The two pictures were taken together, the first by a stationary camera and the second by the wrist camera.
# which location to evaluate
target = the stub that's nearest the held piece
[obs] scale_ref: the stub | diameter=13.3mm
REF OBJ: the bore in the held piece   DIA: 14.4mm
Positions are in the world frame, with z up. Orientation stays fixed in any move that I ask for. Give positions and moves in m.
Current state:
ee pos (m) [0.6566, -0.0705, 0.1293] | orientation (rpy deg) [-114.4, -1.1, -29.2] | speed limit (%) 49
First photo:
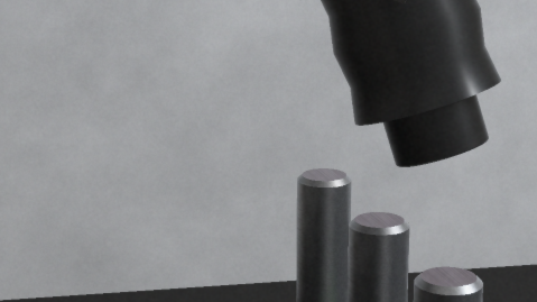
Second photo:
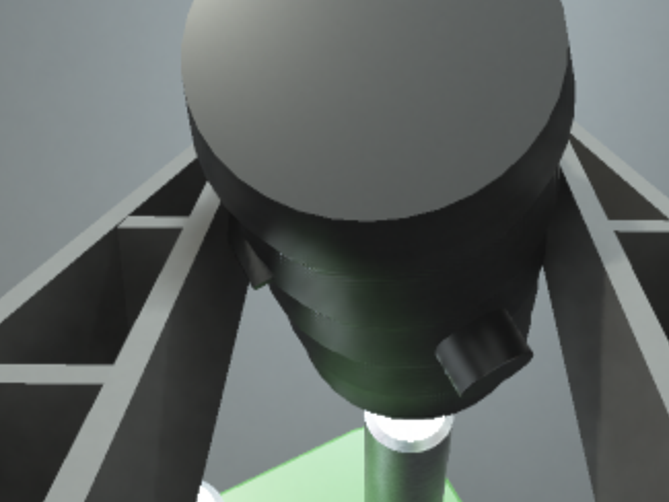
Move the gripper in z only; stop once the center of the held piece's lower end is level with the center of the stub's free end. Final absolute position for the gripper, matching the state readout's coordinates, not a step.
[0.6566, -0.0705, 0.1045]
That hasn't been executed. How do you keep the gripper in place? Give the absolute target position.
[0.6566, -0.0705, 0.1293]
